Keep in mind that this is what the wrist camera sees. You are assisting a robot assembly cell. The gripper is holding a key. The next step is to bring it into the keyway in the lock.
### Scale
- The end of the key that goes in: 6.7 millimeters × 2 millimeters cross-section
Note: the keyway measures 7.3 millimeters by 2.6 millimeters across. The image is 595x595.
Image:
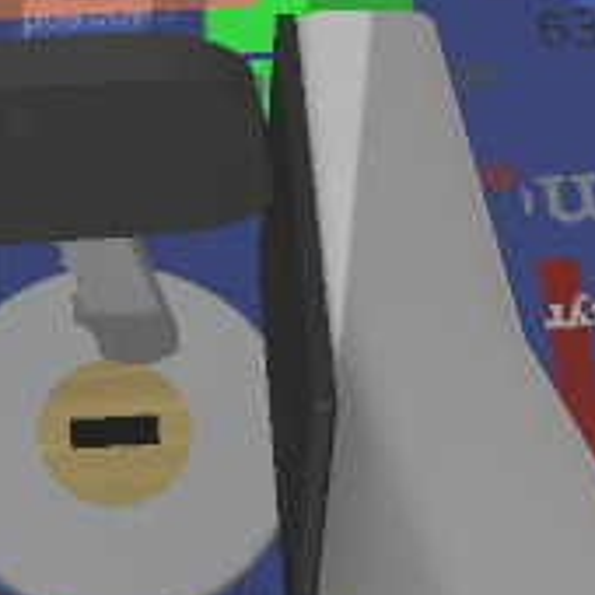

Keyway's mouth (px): (114, 431)
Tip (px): (140, 351)
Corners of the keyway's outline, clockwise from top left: (69, 419), (158, 414), (160, 444), (71, 449)
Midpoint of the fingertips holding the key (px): (41, 143)
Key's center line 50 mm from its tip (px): (33, 136)
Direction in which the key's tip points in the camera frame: [0.15, 0.43, 0.89]
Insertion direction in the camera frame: [0.02, 0.57, 0.82]
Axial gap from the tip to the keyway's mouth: 8.6 mm
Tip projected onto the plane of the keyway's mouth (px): (139, 394)
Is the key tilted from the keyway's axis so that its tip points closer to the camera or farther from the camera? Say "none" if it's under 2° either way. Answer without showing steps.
Farther
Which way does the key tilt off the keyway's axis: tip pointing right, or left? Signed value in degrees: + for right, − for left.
8
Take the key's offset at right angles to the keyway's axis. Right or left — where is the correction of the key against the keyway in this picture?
Left
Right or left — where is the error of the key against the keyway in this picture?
Right
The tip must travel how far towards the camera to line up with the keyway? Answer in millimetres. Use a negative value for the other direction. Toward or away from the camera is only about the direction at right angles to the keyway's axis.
3.3
